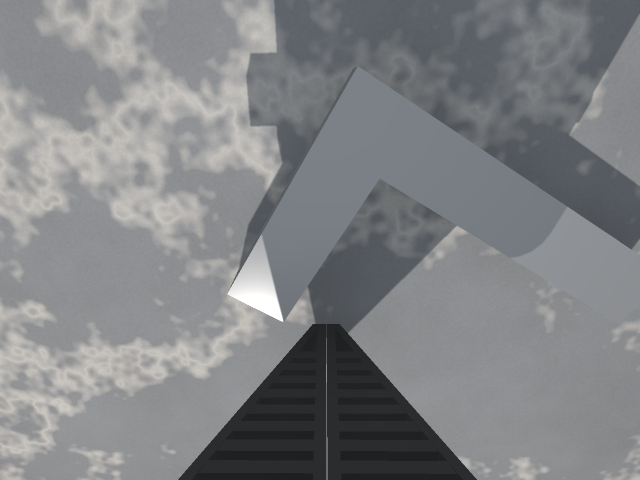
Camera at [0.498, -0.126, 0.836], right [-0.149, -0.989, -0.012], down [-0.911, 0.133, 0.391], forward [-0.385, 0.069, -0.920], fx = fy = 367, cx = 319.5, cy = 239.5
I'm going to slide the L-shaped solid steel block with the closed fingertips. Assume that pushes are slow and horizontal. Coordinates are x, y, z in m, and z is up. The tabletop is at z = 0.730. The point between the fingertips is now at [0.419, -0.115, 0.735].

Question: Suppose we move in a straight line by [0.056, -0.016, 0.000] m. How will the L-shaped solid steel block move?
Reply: It slides, and turns clockwise by about 25° (seen from above).

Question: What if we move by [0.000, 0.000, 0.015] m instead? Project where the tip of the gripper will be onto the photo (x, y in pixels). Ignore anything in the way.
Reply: [326, 374]

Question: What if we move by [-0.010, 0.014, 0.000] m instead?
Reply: [289, 369]
